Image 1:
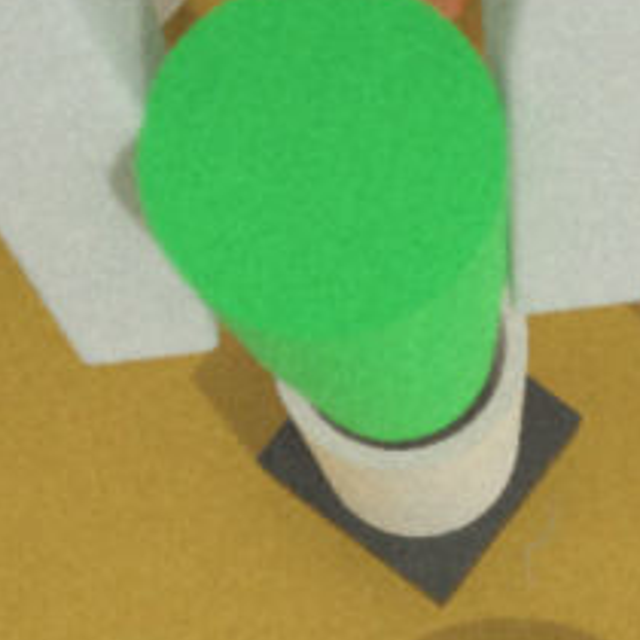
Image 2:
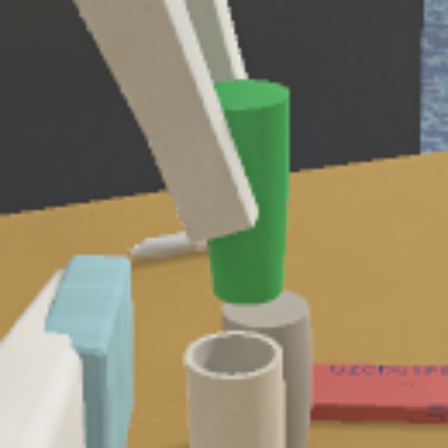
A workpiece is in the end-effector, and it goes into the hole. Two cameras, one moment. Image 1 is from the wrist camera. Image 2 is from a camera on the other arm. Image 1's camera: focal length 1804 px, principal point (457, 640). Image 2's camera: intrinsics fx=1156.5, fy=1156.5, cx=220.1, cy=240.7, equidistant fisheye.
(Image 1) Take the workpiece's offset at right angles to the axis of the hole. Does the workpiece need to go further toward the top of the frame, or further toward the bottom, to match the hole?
Further toward the top
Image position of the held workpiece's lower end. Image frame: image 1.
(394, 341)
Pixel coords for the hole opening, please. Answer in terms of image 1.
(398, 343)
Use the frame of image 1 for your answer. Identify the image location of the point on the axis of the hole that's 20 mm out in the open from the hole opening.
(386, 284)
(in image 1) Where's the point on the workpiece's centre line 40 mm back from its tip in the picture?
(332, 186)
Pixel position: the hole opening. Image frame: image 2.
(233, 354)
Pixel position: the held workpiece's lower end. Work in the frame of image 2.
(248, 288)
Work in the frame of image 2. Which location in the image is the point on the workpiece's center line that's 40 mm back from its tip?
(242, 118)
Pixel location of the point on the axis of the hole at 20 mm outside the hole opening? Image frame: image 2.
(231, 275)
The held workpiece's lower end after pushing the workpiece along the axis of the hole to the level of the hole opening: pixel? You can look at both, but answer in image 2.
(249, 355)
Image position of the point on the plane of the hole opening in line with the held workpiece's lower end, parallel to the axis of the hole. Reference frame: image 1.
(403, 384)
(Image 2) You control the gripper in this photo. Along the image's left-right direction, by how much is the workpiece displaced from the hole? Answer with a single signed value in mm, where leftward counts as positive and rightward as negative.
-3.7 mm
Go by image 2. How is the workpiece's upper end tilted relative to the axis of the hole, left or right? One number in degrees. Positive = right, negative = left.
0
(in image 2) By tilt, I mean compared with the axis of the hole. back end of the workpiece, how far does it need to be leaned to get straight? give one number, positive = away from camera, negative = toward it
+2°
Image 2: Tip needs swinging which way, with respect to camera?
Toward the camera.
